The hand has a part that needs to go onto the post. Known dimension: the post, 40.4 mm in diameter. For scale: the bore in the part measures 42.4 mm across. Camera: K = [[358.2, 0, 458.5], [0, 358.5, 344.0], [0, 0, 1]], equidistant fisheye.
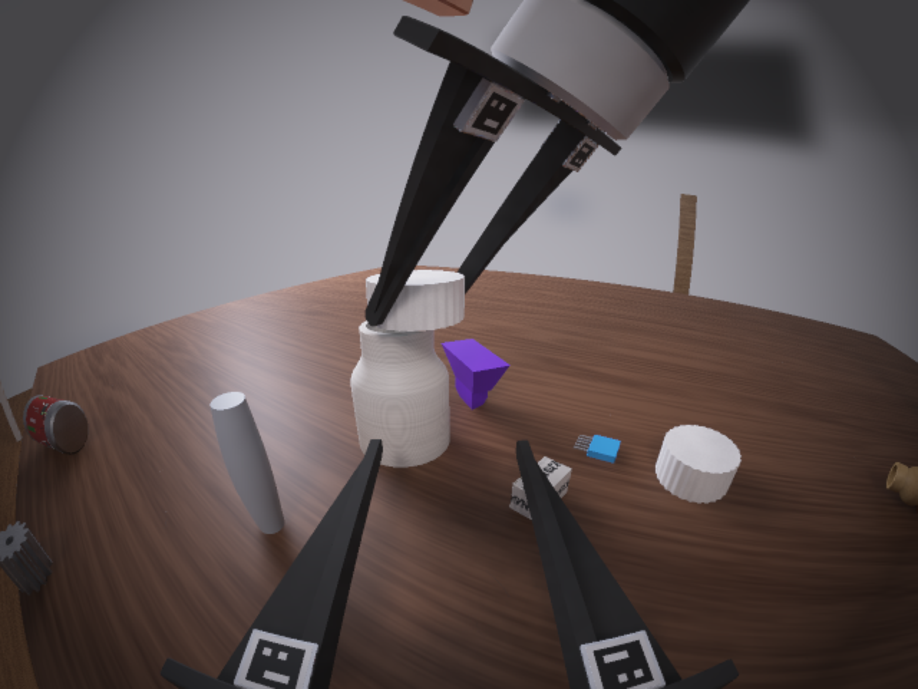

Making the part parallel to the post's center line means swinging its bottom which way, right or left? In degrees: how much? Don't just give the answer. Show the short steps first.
Bottom at [416, 317]
20 mm back along its center line: [415, 277]
If it were straight, that would be at [415, 277]
The difference has a component of 0.0 px left
At about 2.04 px/mm, that's 0.0 / 2.04 = 0.0 mm
Its tail end leans asin(0.0 / 20) = 0° that way
Answer: 0°
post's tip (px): [396, 323]
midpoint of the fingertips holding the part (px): [413, 310]
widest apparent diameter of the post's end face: 71 px
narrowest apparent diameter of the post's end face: 20 px
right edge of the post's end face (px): [431, 321]
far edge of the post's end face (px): [396, 314]
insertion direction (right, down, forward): [0.00, 0.94, 0.33]
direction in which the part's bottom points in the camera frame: [0.00, 0.94, 0.33]

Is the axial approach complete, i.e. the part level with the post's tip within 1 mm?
no
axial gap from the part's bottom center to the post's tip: 6.4 mm
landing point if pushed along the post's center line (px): [416, 329]
